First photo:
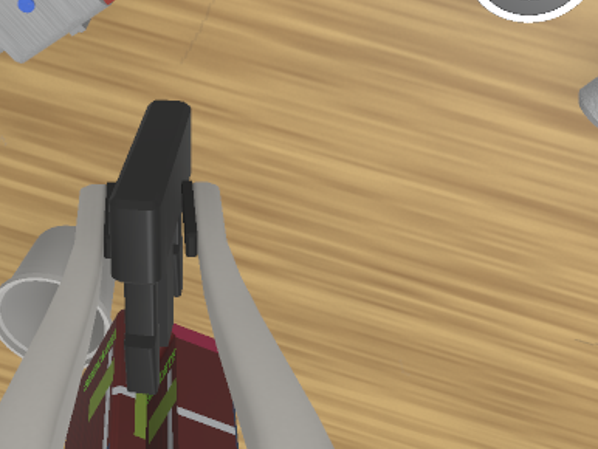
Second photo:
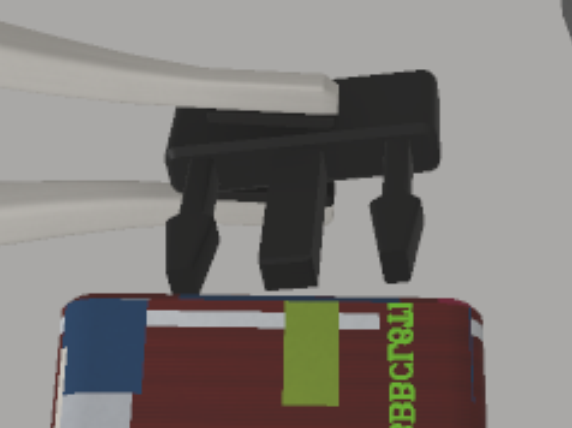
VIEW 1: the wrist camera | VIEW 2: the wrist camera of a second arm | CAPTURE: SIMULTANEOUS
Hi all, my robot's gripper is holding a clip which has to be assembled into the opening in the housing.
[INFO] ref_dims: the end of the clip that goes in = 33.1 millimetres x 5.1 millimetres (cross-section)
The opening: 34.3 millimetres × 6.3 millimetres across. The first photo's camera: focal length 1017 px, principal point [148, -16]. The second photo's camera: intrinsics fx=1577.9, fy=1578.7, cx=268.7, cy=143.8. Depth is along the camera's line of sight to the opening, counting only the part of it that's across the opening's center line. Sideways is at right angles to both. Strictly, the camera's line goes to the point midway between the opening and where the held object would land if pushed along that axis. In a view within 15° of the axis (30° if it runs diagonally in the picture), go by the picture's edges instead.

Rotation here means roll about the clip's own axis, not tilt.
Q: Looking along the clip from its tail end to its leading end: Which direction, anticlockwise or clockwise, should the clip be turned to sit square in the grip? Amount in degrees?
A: Anticlockwise, 10.7°
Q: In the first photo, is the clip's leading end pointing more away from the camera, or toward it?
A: Away
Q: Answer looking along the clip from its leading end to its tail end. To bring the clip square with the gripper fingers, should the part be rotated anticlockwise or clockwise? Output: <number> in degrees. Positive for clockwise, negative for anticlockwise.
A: 10.7
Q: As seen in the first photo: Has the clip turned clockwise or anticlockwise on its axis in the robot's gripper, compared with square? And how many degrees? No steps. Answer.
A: Clockwise, 10.7°
